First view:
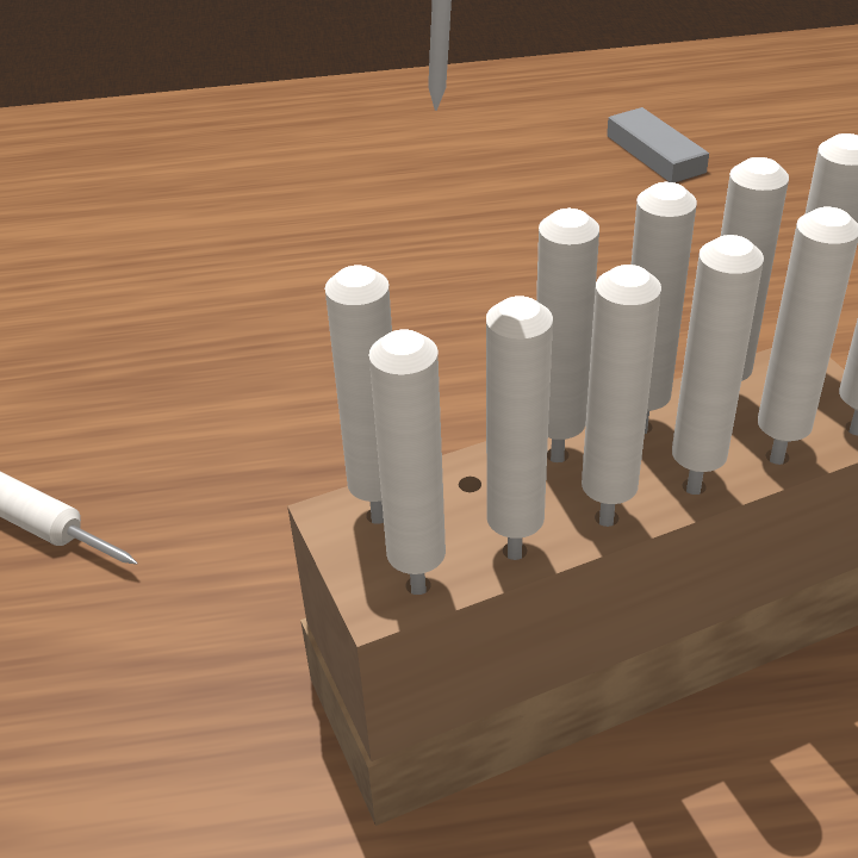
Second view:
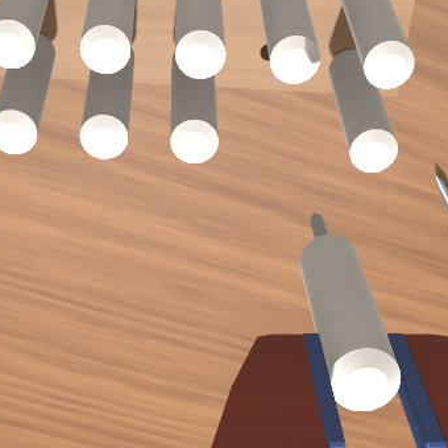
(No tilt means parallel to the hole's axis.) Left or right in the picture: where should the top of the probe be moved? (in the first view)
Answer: Left

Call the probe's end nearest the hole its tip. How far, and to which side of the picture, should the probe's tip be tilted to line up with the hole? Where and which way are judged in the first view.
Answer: 4° to the right

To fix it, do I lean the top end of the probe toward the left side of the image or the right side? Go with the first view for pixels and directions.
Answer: Left side

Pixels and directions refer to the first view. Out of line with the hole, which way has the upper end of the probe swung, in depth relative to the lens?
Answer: Toward the lens

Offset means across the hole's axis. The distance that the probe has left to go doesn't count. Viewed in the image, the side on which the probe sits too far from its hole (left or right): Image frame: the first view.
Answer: Left

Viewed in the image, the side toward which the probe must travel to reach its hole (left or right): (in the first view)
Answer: Right

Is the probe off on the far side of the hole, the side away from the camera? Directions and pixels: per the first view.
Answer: No
